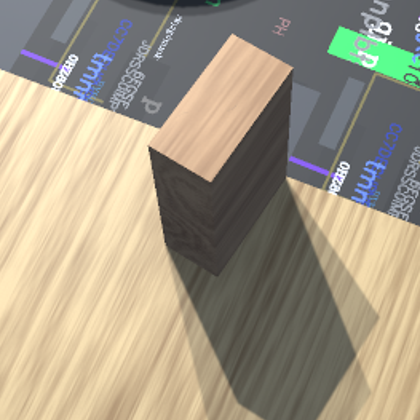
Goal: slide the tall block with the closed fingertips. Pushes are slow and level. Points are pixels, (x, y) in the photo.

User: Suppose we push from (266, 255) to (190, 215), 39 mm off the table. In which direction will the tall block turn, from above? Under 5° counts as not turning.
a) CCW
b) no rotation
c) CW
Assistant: c
